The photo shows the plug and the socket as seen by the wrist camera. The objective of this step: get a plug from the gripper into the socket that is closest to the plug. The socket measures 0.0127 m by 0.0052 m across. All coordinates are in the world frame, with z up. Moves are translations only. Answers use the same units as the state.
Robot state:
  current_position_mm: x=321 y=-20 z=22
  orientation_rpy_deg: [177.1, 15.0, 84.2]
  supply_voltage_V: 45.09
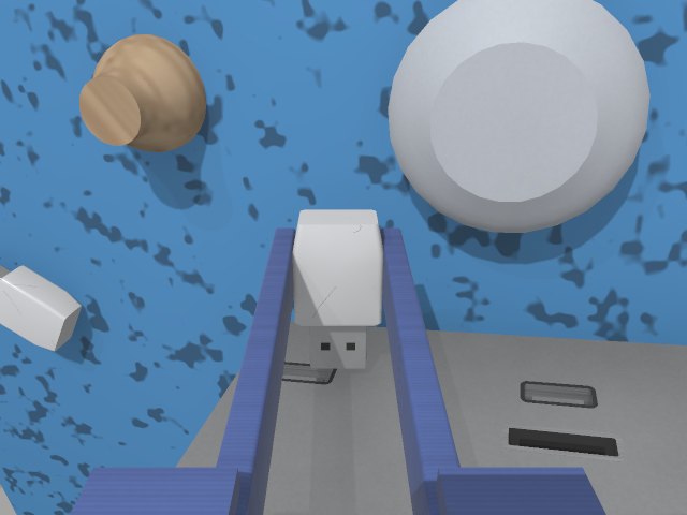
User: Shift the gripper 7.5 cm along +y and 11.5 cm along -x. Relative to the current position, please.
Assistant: x=-115 y=75 z=0
